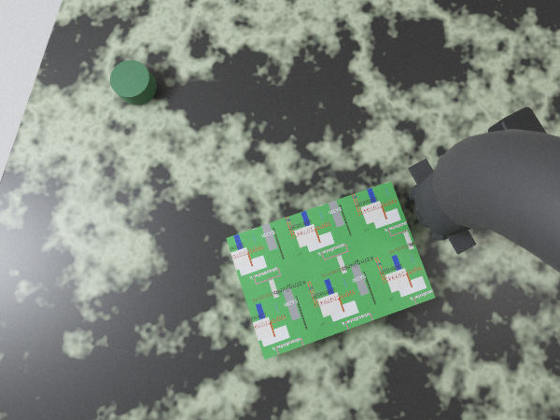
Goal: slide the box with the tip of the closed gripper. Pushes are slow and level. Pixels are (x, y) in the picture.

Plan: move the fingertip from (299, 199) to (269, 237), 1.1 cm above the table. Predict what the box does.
It slides, and turns counterclockwise by about 15° (seen from above).
